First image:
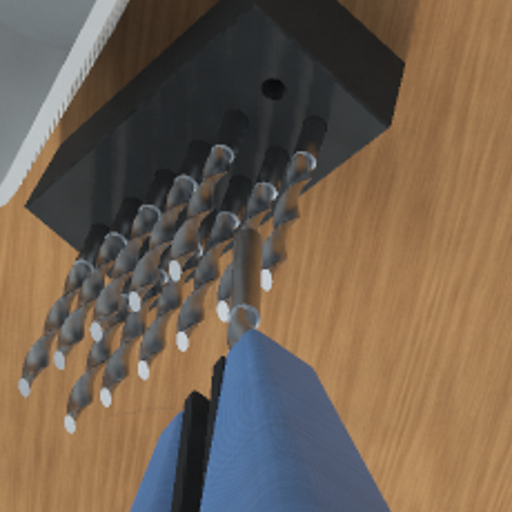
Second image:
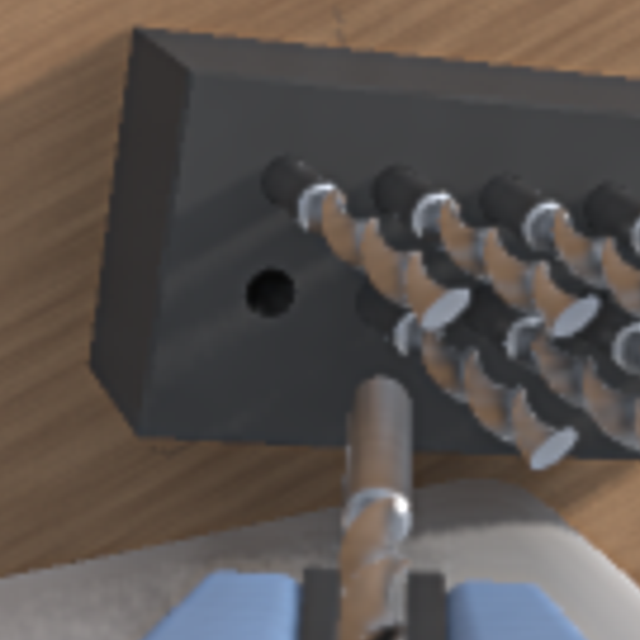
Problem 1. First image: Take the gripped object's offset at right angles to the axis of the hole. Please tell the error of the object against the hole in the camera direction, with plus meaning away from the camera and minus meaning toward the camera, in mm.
-2.4 mm
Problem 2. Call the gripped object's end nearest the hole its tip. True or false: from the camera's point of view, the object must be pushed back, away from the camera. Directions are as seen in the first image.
True
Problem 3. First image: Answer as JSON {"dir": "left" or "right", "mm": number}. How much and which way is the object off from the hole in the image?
{"dir": "right", "mm": 4.3}
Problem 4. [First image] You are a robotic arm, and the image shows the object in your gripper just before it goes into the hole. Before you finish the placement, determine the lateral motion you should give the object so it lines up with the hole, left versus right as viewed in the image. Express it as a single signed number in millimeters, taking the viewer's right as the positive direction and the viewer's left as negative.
-4.3 mm
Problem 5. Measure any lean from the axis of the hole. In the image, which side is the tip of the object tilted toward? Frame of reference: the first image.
Left
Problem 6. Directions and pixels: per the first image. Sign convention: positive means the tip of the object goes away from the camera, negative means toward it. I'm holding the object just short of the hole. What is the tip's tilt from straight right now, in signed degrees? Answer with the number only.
17.4
